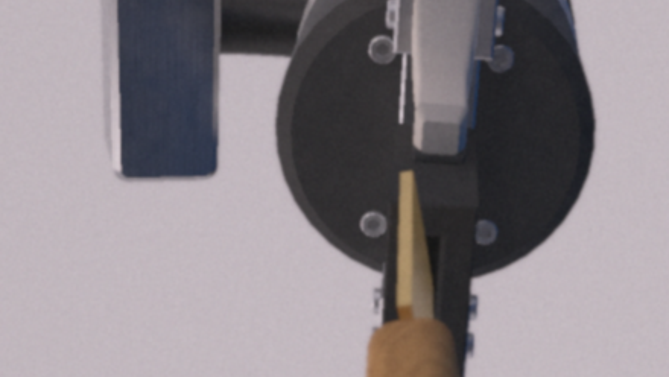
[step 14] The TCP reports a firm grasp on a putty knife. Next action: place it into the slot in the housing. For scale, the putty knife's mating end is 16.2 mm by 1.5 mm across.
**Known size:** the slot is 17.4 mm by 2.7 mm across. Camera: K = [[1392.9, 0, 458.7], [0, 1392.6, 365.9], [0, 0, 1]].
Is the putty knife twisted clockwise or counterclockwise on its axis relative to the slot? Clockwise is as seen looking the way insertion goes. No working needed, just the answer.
Counterclockwise
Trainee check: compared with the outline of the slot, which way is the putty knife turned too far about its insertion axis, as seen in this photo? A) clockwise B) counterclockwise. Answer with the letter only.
B
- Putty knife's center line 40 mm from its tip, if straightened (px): (408, 336)
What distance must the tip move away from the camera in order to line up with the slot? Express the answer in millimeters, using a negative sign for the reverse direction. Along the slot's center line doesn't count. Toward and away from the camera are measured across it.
14
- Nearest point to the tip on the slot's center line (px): (426, 302)
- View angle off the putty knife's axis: 21 deg
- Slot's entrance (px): (427, 293)
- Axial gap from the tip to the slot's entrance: 3 mm
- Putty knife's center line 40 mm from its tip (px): (417, 336)
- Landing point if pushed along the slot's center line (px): (417, 199)
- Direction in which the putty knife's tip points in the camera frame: [-0.03, -0.47, 0.88]
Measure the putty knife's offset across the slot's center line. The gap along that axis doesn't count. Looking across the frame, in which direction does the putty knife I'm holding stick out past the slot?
To the left.
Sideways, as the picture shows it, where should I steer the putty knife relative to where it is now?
Further right
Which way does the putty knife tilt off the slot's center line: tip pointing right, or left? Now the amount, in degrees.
Left, 1 deg
